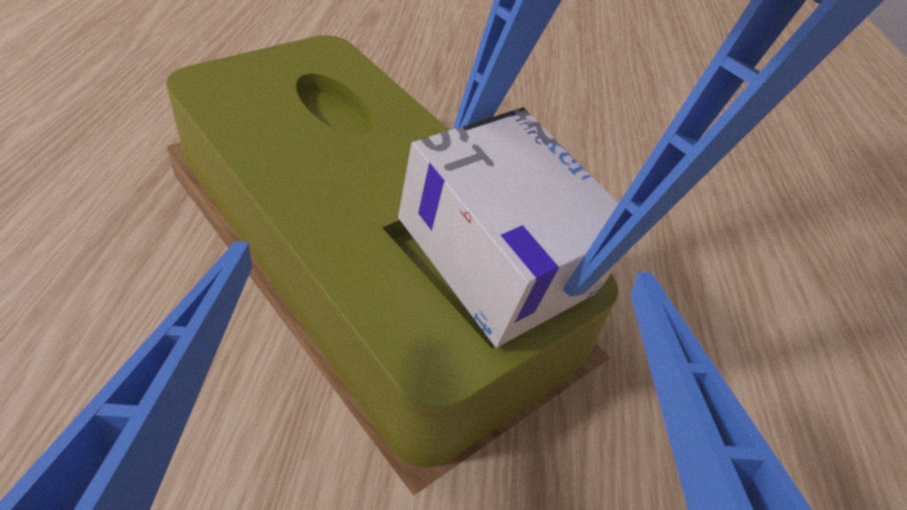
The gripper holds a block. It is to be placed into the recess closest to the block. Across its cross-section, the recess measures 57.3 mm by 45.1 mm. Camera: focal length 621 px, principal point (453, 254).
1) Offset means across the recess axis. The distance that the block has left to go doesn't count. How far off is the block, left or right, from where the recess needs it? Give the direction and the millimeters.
2.8 mm right
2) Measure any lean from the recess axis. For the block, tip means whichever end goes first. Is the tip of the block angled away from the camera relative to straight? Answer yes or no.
yes
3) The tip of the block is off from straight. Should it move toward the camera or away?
toward
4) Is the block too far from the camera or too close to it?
Too close to the camera, by 3.7 mm.
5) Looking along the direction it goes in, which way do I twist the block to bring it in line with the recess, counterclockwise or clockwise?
Twist it 2° counterclockwise.
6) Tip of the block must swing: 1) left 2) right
2
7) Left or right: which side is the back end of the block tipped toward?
Right
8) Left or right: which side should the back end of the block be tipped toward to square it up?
Left
